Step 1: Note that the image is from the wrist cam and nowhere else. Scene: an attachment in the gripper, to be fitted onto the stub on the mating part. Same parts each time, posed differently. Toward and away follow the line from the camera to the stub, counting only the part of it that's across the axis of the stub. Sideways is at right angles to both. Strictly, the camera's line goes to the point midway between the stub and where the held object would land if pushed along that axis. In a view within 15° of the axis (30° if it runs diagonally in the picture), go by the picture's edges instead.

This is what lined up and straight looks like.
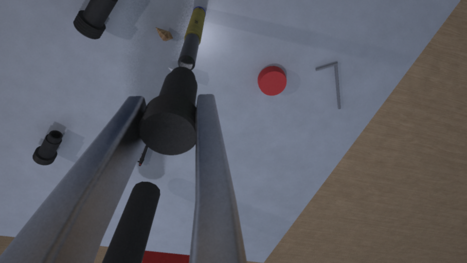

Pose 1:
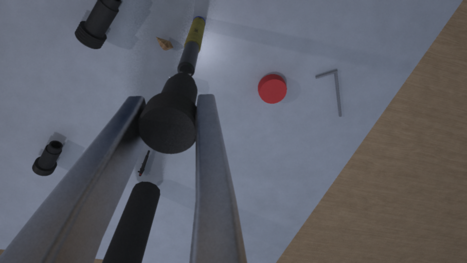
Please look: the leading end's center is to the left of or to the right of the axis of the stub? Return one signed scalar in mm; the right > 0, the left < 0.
+0.7

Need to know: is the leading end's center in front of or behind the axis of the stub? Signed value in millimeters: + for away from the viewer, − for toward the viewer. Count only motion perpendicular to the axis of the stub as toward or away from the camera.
+1.6
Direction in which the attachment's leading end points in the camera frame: [-0.04, -0.53, 0.85]
